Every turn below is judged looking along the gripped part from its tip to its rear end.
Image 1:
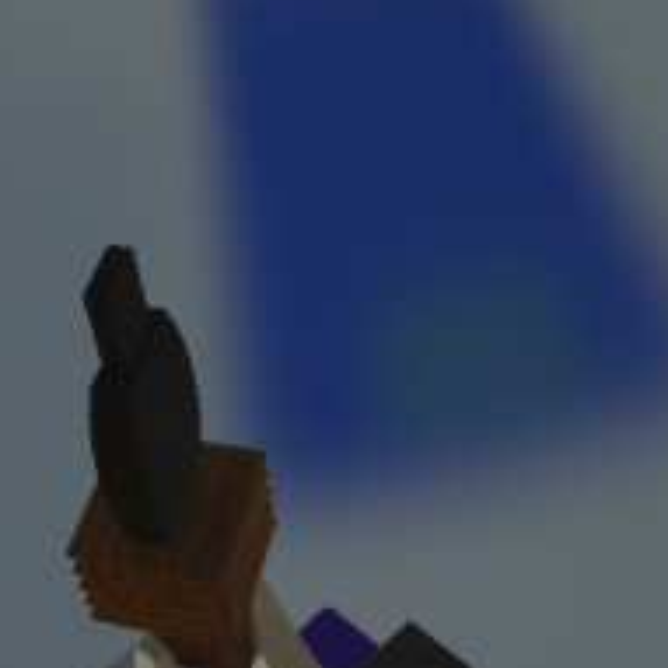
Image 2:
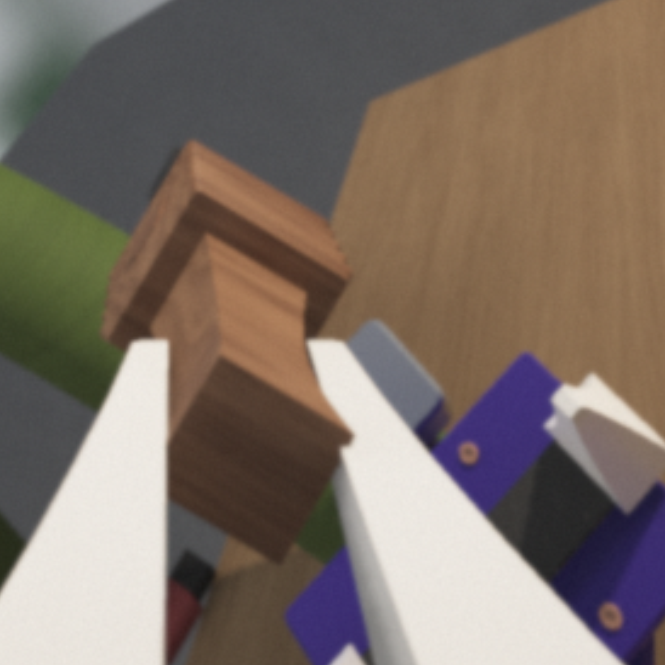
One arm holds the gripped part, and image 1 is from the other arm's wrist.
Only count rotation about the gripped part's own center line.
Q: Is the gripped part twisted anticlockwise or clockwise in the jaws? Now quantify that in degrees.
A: 31° anticlockwise
